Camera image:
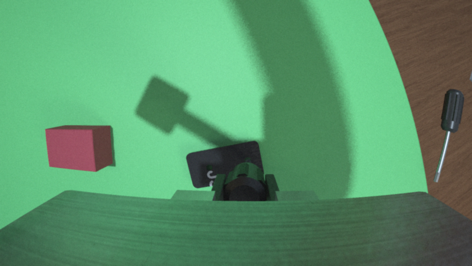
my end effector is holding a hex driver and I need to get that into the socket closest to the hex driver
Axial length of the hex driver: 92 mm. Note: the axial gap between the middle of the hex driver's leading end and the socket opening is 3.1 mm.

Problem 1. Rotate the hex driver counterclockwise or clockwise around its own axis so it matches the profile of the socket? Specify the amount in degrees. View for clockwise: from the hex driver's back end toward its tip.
Can't tell exactly from this view: probably between 19° clockwise and 19° counterclockwise. I'd look again from closer, or from another side.

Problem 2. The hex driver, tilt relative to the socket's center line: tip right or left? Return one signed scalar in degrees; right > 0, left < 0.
0

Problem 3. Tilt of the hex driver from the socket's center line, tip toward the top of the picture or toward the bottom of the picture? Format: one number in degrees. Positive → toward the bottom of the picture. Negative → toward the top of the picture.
4

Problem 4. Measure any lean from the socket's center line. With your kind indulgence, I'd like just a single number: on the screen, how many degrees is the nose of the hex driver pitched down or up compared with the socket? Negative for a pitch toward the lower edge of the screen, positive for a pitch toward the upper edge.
-4°

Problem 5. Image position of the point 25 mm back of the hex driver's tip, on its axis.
[247, 168]

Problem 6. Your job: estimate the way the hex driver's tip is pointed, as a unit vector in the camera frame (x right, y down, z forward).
[0.06, -0.08, 1.00]

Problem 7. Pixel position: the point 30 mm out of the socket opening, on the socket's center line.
[247, 171]

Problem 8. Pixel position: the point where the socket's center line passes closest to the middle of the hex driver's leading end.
[247, 161]

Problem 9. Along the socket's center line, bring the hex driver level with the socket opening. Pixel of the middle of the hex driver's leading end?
[248, 160]
